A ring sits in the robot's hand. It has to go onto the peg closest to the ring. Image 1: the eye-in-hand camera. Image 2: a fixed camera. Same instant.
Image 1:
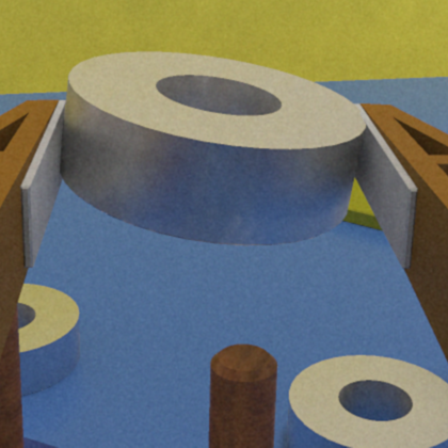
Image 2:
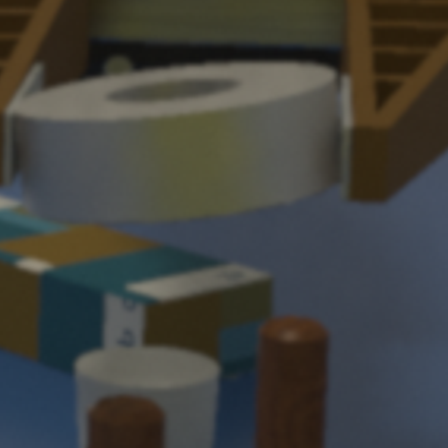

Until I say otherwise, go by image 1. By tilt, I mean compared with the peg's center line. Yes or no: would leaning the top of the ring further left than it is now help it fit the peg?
yes
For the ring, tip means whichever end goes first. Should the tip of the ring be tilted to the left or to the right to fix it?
The tip should be tilted to the right.
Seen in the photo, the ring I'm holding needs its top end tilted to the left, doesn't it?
Yes
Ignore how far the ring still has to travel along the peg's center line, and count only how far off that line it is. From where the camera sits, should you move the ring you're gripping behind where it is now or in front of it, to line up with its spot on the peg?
Behind
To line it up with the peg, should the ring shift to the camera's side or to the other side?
the other side
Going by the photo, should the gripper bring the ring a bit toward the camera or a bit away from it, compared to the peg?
A bit away from the camera, 0.9 mm.
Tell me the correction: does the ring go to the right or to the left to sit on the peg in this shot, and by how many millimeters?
To the right, 6.6 millimeters
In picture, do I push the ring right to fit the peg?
Yes
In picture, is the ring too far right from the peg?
No
